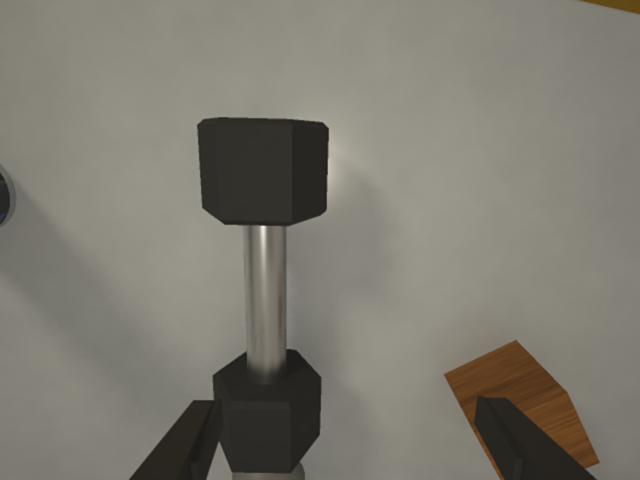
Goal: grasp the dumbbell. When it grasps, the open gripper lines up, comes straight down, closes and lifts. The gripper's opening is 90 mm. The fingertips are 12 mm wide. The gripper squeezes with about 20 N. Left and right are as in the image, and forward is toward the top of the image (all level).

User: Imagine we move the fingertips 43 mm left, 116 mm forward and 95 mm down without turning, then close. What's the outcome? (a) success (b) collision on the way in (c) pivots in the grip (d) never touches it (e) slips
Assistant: d

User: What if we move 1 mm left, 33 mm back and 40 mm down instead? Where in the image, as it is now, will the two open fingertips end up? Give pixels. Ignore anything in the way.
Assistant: (246, 410) and (432, 409)

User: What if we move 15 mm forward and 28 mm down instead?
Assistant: (236, 334) and (452, 332)

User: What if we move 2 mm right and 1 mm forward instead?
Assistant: (228, 410) and (481, 408)

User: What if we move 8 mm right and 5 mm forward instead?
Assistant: (244, 398) and (499, 396)

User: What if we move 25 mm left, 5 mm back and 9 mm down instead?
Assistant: (165, 405) and (400, 403)

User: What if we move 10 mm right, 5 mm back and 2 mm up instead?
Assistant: (251, 427) and (505, 425)

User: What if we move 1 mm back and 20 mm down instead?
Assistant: (236, 377) and (455, 375)

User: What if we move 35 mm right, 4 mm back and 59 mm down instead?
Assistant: (321, 336) and (496, 334)
